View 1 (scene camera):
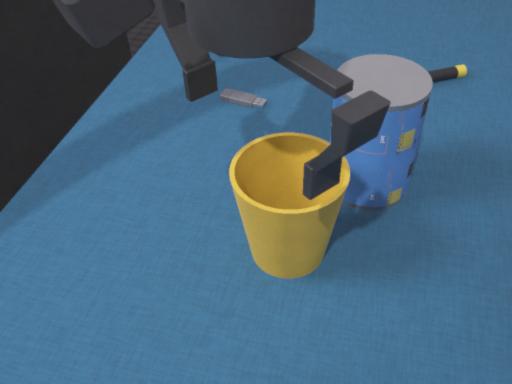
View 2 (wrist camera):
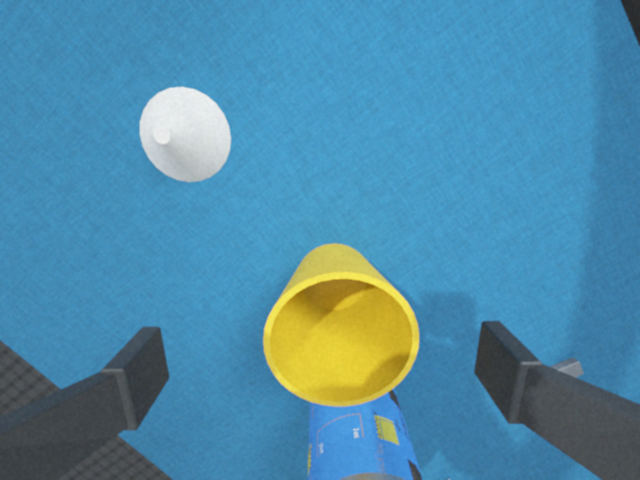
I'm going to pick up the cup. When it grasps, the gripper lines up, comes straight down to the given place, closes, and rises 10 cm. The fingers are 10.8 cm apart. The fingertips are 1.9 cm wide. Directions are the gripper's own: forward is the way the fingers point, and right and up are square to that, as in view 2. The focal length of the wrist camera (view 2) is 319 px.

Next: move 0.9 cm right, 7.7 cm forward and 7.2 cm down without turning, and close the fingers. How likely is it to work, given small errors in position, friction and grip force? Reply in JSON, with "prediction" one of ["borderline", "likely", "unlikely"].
{"prediction": "borderline"}
